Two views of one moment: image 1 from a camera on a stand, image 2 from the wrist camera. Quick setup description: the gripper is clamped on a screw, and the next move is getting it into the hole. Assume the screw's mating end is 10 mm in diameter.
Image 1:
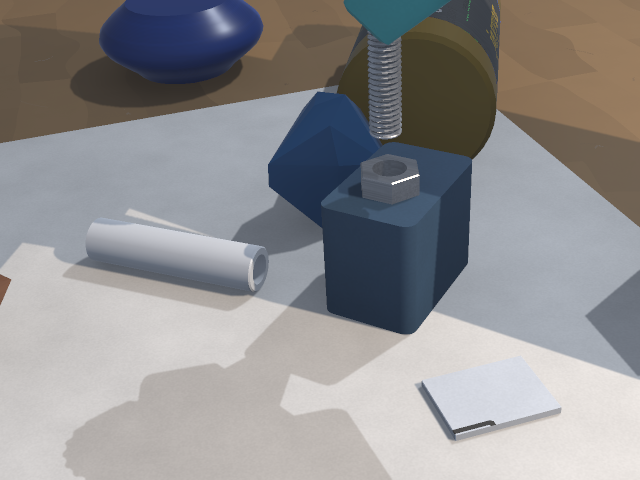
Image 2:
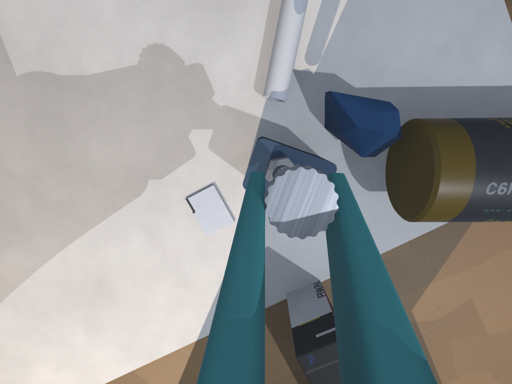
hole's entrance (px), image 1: (389, 168)
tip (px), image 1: (385, 132)
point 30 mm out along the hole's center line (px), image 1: (388, 76)
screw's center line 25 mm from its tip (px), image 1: (384, 53)
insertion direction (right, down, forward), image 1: [0.05, 0.84, 0.53]
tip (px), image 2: (285, 175)
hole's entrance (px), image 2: (282, 174)
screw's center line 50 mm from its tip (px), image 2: (298, 198)
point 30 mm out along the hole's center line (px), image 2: (287, 184)
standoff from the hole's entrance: 11.5 mm
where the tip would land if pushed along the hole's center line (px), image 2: (283, 172)
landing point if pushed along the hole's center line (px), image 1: (386, 166)
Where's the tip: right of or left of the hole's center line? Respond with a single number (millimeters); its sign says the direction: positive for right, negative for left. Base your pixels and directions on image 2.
0.8
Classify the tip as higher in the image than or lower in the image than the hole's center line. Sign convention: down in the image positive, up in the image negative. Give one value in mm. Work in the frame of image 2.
-1.2
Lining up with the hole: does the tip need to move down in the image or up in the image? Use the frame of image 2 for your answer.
down
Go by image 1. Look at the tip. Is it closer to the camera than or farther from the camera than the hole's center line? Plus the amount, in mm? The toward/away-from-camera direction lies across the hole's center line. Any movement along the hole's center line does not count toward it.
farther, 0.9 mm
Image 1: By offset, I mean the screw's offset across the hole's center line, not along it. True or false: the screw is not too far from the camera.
False
